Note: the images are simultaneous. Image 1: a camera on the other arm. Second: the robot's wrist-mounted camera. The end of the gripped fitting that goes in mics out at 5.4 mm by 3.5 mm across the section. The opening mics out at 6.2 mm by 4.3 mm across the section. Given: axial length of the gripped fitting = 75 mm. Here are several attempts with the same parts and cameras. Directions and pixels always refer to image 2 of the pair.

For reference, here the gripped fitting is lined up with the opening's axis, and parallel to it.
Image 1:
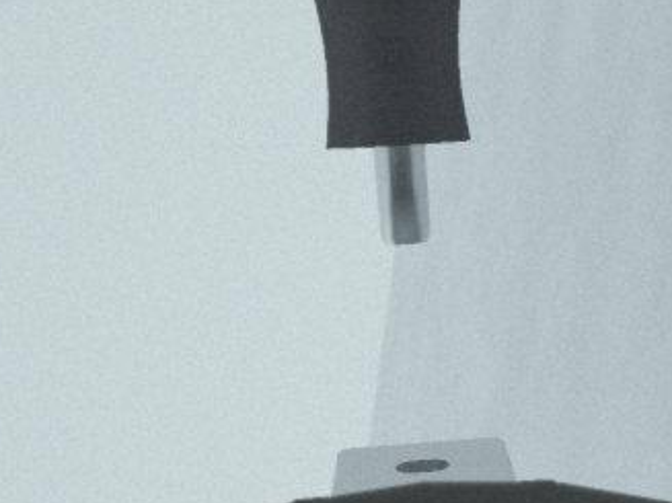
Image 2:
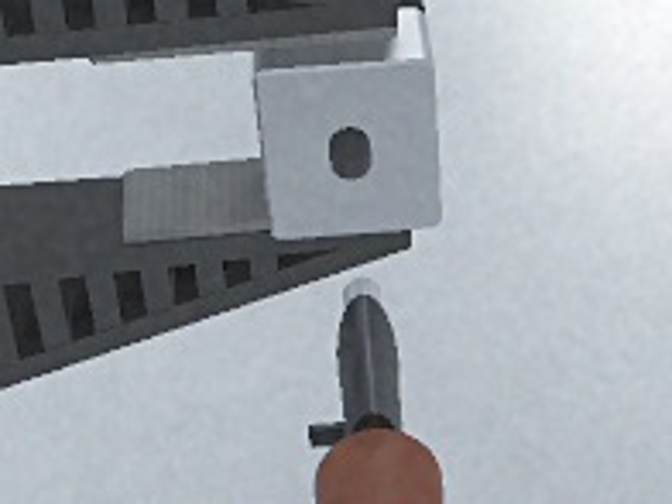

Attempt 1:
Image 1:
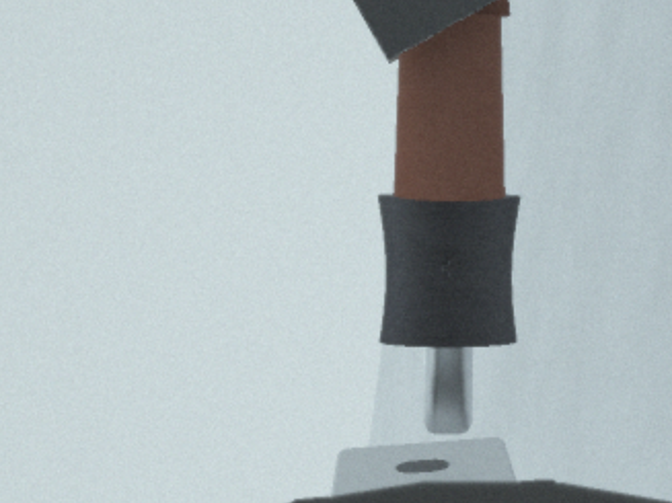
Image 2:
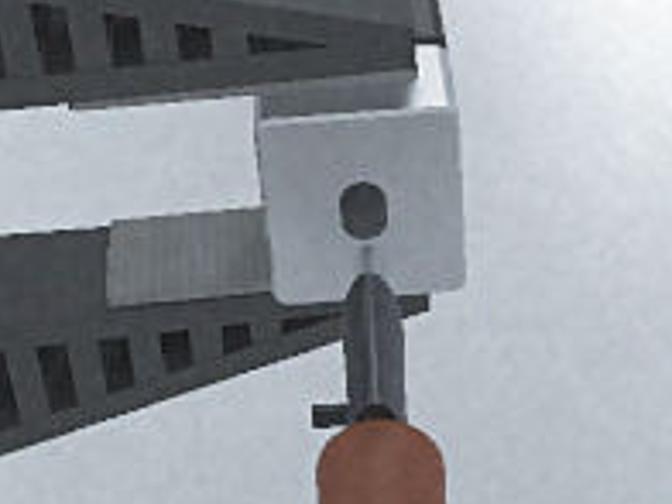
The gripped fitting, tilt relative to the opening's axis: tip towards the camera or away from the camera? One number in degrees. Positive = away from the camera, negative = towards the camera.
-4
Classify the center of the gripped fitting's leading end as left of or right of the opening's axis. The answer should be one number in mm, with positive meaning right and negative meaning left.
0.1
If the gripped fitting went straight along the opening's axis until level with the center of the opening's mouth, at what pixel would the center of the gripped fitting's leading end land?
x=367, y=239
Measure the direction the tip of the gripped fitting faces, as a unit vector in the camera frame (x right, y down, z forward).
[-0.06, -0.68, 0.73]

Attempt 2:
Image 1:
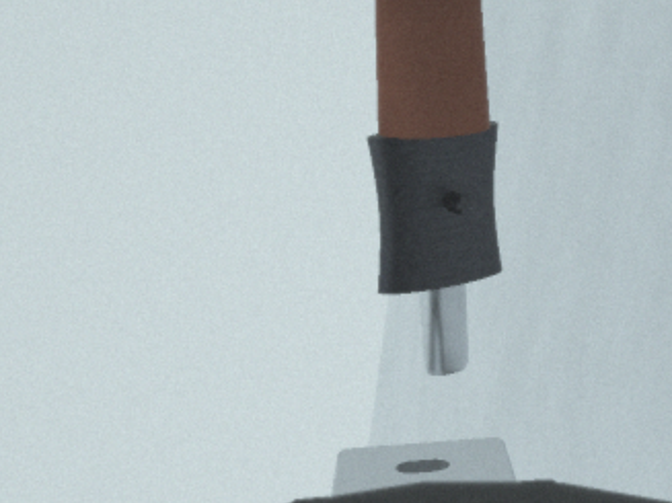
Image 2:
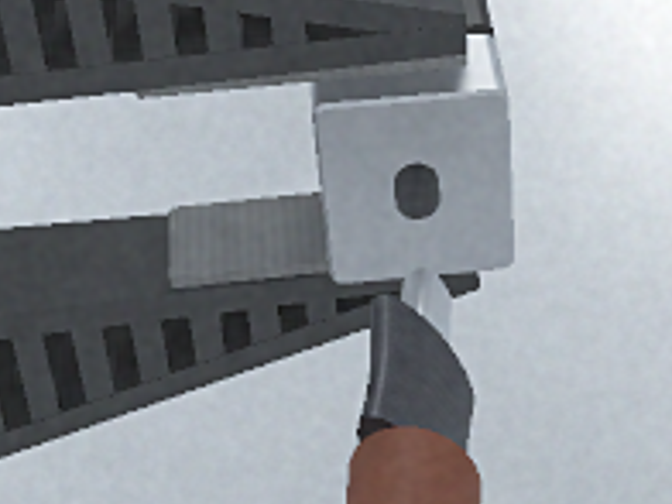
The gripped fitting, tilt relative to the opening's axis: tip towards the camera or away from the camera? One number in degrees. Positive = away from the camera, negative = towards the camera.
0
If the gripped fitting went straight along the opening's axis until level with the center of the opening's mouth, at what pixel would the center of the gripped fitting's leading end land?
x=418, y=221
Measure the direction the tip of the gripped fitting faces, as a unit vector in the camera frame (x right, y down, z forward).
[0.03, -0.64, 0.77]
